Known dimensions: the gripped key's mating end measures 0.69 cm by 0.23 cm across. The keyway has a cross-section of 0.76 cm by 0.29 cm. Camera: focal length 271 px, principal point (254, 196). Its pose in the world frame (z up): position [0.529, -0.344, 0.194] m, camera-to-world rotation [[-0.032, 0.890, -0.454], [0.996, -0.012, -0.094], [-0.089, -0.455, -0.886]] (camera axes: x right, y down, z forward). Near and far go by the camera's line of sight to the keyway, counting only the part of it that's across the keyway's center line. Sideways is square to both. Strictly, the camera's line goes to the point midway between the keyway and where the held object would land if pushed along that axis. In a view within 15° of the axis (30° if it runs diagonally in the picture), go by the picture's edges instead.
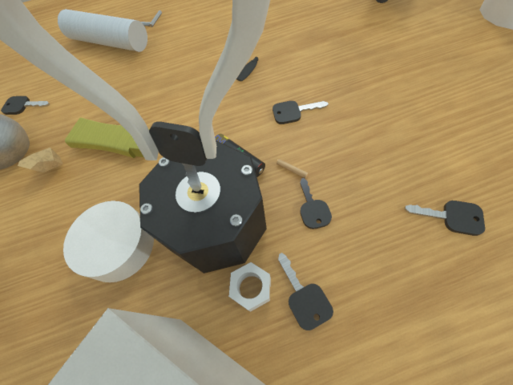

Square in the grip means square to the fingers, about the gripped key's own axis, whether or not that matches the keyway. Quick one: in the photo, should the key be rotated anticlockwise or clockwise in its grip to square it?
It should be rotated anticlockwise in its grip.

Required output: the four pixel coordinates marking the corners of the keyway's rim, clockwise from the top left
(192, 188), (204, 189), (203, 194), (191, 192)

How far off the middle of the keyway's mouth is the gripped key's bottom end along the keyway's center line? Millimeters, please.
2 mm

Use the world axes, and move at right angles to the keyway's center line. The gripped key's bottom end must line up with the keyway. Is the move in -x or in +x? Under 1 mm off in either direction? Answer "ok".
ok

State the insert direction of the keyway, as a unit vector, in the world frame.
[0.00, 0.00, -1.00]

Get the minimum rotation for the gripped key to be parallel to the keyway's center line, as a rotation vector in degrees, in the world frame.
[4, 3, 0]

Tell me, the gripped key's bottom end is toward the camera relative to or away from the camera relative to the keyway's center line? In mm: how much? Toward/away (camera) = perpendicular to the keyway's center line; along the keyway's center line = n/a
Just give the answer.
0 mm

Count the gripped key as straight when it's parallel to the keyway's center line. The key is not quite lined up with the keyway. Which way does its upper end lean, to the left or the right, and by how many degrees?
To the right, 5°

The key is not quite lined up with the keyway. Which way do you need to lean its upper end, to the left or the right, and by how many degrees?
To the left, 5°

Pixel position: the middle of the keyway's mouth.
(197, 191)

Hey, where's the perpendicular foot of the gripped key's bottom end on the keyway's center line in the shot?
(196, 189)

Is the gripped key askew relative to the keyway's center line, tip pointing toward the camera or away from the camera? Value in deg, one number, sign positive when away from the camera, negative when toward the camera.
0

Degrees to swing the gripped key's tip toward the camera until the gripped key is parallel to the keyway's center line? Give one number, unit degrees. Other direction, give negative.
0

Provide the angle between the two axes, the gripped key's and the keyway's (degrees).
5
